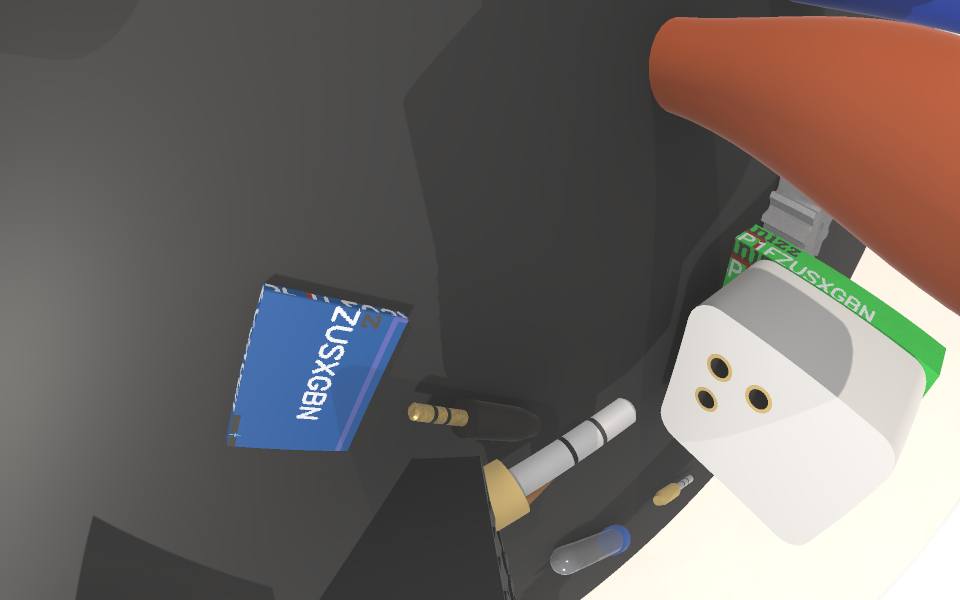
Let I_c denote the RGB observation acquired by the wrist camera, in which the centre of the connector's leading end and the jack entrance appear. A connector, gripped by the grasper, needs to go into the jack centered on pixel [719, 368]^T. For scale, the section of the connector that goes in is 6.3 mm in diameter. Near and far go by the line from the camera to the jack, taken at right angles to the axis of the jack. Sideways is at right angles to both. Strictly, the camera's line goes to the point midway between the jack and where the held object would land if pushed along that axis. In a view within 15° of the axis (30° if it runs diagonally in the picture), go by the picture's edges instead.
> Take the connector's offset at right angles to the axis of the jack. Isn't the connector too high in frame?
Yes
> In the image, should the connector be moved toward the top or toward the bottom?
Bottom
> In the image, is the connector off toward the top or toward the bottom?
Top
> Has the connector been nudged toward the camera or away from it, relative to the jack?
Toward it
